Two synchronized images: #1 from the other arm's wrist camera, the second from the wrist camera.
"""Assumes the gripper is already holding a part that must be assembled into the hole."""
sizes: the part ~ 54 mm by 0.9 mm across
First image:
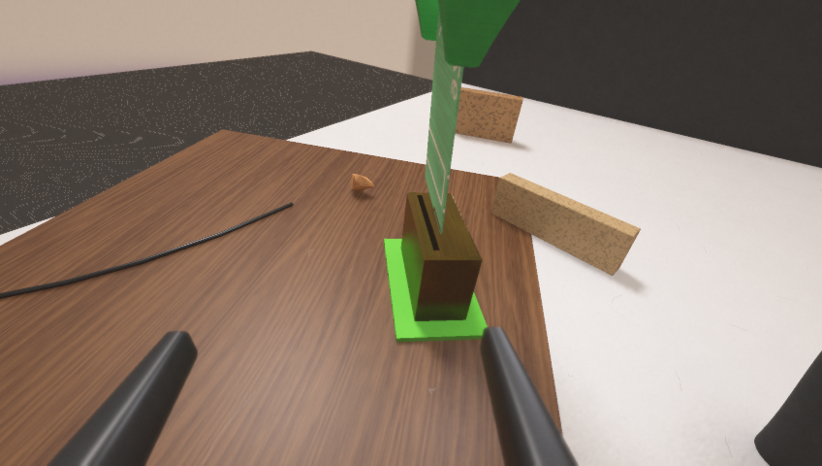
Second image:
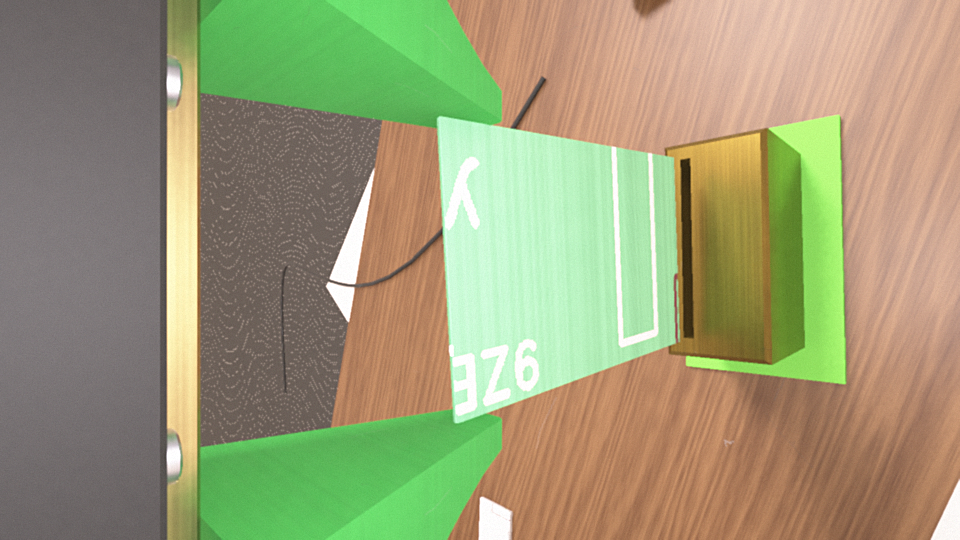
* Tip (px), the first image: x=432, y=202
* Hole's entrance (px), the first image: x=427, y=219
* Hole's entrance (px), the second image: x=686, y=248
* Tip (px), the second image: x=675, y=250
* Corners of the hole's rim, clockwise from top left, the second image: x=680, y=159, x=690, y=157, x=693, y=338, x=683, y=337
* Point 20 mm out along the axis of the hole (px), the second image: x=659, y=245
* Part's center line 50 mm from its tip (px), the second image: x=571, y=260
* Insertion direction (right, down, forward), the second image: [0.69, 0.00, 0.72]
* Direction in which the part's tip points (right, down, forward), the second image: [0.74, -0.07, 0.67]
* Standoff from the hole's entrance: 12 mm
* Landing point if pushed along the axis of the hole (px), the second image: x=690, y=251
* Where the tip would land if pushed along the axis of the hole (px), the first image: x=429, y=220

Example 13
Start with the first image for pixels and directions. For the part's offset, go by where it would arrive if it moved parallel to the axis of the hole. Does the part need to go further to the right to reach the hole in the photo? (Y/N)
N

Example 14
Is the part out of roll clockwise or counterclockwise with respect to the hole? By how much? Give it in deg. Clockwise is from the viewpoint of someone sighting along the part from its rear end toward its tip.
Clockwise, 1°

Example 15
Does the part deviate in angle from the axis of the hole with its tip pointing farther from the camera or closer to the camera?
Farther

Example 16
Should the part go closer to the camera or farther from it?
Farther

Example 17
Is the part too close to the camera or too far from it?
Too close

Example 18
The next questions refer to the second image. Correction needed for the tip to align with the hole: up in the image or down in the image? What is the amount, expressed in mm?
Up, 1 mm

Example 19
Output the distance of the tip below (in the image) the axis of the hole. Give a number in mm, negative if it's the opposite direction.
1
